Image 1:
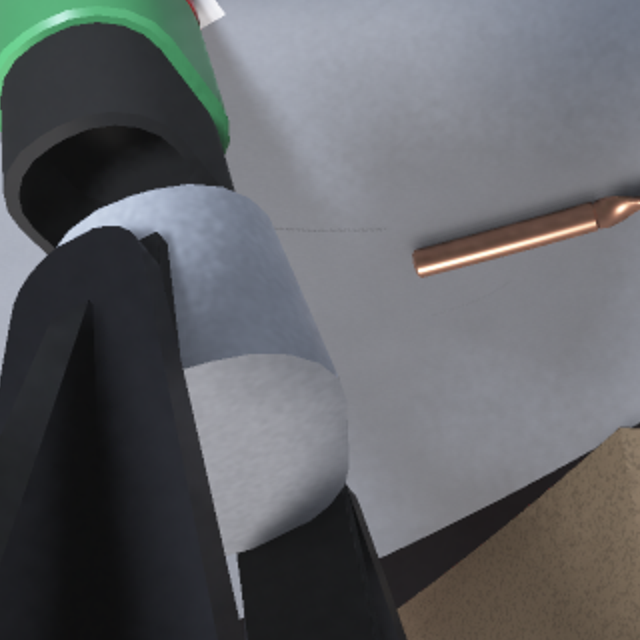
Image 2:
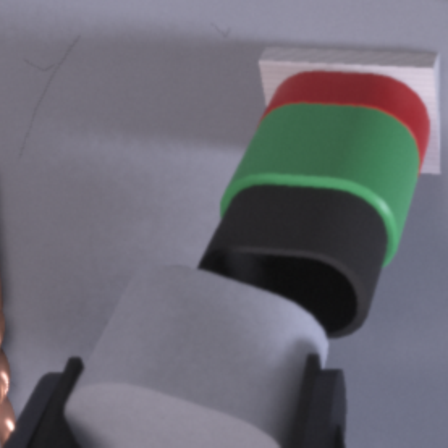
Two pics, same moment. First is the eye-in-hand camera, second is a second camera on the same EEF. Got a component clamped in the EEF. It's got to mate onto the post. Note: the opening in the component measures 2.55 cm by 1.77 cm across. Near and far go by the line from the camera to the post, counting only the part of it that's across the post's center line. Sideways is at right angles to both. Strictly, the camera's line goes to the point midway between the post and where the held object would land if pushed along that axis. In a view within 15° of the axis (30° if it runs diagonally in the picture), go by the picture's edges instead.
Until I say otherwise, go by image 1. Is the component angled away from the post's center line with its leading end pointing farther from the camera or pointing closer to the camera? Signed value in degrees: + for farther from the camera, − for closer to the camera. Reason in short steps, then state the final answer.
Leading end at (170, 304)
10 mm back along its center line: (197, 392)
If it were straight, that would be at (187, 395)
The difference has a component of 1.5 px closer to the camera
At about 6.94 px/mm, that's 1.5 / 6.94 = 0.2 mm
Its back end leans asin(0.2 / 10) = 1° that way, so its leading end points farther from the camera
So: 1
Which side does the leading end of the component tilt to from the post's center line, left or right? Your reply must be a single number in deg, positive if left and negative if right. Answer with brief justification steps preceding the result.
Leading end at (170, 304)
10 mm back along its center line: (197, 392)
If it were straight, that would be at (187, 395)
The difference has a component of 9.9 px right
At about 12.23 px/mm, that's 9.9 / 12.23 = 0.8 mm
Its back end leans asin(0.8 / 10) = 5° that way, so its leading end points left
So: 5
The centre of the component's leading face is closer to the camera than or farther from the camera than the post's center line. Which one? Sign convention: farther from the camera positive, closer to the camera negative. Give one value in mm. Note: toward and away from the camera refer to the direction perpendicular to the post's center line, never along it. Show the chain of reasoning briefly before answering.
Image 1: leading end at (170, 304), post at (128, 216)
Image 2: leading end at (226, 325), post at (281, 294)
Let g be the gap along the axis, d the offset away from image 1's camera, and s the offset to the right in image 1
s ≈ 2.3 mm
In image 1 it looks 8.3 mm out along the axis: 0.7 g + 0.71 d - 0.01 s = 8.3
In image 2 it looks -5.3 mm across the axis (right is positive): -1.0 d - 0.02 s = -5.3
Solving: g = 6.6 mm, d = 5.3 mm
So: 5.3
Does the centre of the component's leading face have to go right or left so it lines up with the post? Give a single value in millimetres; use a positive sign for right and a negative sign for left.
-2.3
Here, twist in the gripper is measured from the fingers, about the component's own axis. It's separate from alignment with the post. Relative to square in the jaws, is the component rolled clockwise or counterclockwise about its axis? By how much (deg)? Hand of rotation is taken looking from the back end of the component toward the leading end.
Clockwise, 21 degrees
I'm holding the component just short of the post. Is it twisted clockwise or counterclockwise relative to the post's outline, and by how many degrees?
Clockwise, 21 degrees.
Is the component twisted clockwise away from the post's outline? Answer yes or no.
Yes
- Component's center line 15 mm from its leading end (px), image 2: (186, 423)
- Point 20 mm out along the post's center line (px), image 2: (235, 410)
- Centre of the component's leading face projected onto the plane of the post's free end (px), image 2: (242, 290)
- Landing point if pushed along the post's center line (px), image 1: (160, 251)
